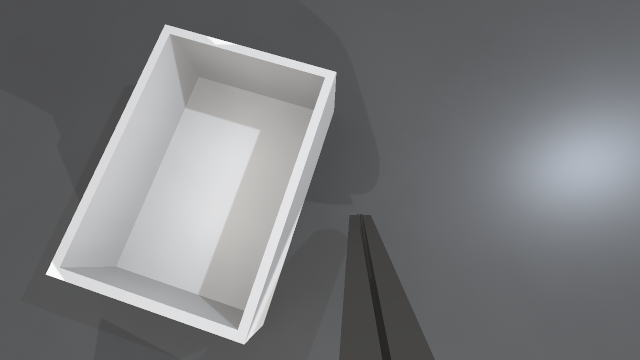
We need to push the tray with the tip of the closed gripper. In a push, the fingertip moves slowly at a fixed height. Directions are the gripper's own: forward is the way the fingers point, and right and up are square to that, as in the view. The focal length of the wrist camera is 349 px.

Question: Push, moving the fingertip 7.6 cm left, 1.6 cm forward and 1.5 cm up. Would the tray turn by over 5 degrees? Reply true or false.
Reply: false

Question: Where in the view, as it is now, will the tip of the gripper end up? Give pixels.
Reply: (204, 180)
